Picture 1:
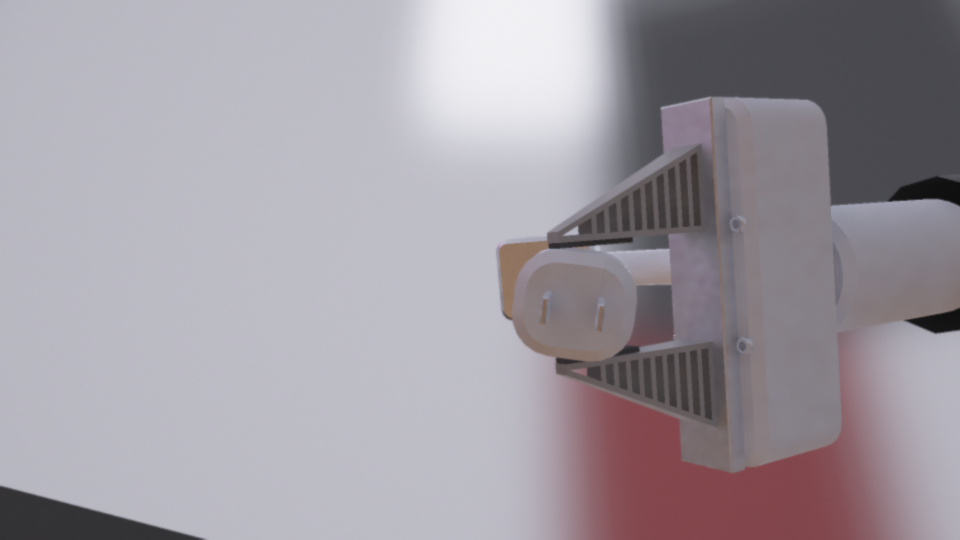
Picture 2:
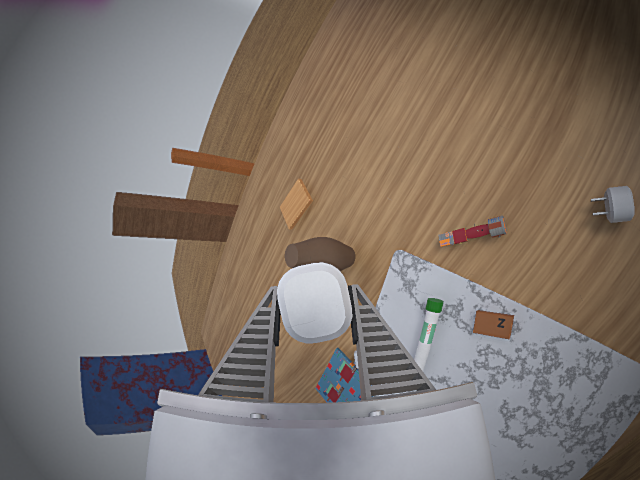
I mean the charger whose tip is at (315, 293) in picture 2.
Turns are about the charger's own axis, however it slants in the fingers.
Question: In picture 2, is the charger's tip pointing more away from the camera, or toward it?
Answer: away
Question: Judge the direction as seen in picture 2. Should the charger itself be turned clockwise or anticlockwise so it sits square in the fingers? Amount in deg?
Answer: clockwise, 10.7°
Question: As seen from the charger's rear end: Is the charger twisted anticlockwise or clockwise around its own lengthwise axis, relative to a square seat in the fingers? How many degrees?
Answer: anticlockwise, 10.7°
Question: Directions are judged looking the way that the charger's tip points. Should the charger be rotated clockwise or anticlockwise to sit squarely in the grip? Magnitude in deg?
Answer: clockwise, 10.7°
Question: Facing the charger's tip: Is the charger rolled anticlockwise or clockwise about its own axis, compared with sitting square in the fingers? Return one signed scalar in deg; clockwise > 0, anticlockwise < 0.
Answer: 10.7
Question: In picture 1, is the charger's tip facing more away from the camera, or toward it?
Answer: toward
